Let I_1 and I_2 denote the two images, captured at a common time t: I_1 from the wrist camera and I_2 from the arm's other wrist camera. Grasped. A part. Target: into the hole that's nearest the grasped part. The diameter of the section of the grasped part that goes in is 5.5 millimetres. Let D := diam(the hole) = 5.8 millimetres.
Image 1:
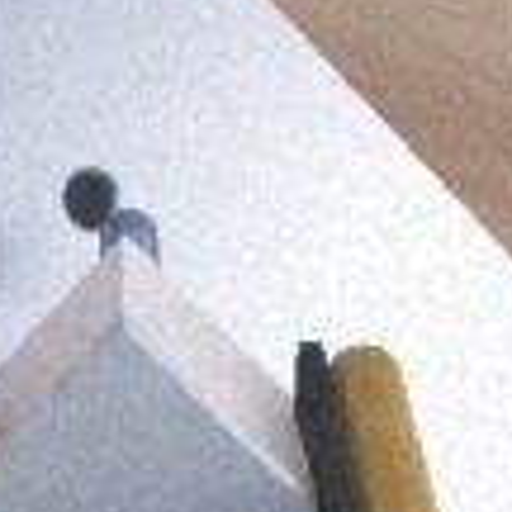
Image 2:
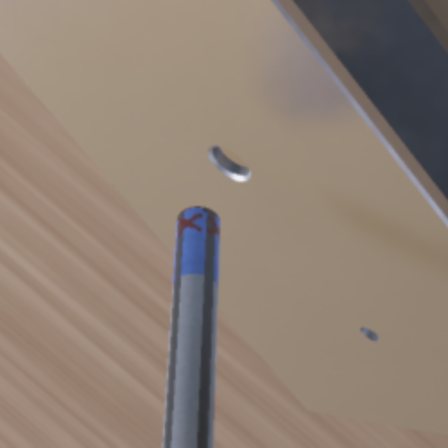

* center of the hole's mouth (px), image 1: [92, 199]
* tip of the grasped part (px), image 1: [129, 238]
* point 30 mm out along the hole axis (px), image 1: [248, 164]
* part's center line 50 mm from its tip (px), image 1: [128, 395]
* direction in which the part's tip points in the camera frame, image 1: [0.03, 0.00, 1.00]
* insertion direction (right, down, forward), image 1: [-0.44, 0.26, 0.86]
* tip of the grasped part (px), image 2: [198, 221]
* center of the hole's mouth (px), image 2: [228, 163]
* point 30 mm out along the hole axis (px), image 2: [103, 343]
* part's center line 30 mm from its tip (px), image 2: [188, 427]
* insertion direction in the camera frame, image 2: [0.56, -0.64, 0.52]
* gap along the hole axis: 11.7 mm
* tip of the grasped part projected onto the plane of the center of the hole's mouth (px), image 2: [245, 154]
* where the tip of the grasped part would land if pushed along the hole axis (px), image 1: [74, 247]
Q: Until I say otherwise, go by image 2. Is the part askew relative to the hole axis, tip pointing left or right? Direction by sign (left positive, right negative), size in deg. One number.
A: 23
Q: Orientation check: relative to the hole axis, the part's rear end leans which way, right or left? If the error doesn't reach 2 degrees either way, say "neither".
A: right
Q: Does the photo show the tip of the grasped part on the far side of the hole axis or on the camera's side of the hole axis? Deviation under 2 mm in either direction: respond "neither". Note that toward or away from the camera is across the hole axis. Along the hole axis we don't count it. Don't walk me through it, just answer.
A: camera's side
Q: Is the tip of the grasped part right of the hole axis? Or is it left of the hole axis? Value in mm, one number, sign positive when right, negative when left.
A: 1.1
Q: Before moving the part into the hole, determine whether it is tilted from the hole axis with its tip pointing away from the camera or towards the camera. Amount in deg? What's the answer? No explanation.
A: away, 23 degrees
